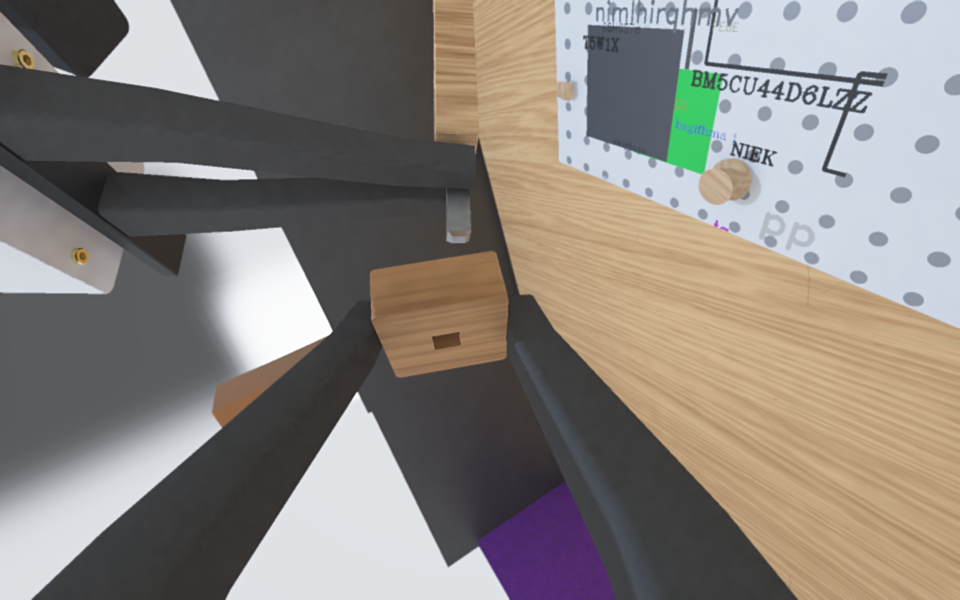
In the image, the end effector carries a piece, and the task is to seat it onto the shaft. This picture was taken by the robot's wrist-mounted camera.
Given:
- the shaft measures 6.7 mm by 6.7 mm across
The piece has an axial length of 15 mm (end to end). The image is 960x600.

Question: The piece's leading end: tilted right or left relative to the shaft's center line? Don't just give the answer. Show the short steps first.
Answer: Leading end at (439, 296)
10 mm back along its center line: (444, 326)
If it were straight, that would be at (440, 330)
The difference has a component of 4.5 px right
At about 3.65 px/mm, that's 4.5 / 3.65 = 1.2 mm
Its rear end leans asin(1.2 / 10) = 7° that way, so its leading end points left
=> left

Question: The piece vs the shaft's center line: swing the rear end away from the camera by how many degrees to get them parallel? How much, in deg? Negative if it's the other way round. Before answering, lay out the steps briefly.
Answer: Leading end at (439, 296)
10 mm back along its center line: (444, 326)
If it were straight, that would be at (440, 330)
The difference has a component of 2.7 px toward the camera
At about 0.97 px/mm, that's 2.7 / 0.97 = 2.8 mm
Its rear end leans asin(2.8 / 10) = 16° that way, so its leading end points away from the camera
=> 16

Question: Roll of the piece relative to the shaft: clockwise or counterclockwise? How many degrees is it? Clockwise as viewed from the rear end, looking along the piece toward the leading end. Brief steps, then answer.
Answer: Across its leading end, its midline runs from (382, 306) to (496, 287)
Matched to the shaft, that would run from (381, 302) to (495, 291)
So it's rolled about 7° counterclockwise
=> 7° counterclockwise

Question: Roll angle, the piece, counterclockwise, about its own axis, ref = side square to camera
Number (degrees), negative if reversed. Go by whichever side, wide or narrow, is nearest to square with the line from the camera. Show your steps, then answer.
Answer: Across its leading end, its midline runs from (382, 306) to (496, 287)
Square to the camera, that would run from (382, 305) to (496, 288)
So it's rolled about 1° counterclockwise
=> 1

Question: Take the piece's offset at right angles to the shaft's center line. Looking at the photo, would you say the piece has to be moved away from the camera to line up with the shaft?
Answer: No

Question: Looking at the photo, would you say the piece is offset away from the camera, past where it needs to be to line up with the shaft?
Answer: Yes
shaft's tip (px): (458, 239)
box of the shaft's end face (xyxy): [451, 236, 466, 243]
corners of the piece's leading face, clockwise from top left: (368, 269), (496, 249), (496, 318), (393, 335)
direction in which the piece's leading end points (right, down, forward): [-0.17, -0.80, 0.57]
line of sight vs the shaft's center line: 63°
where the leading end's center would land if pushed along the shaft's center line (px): (439, 242)
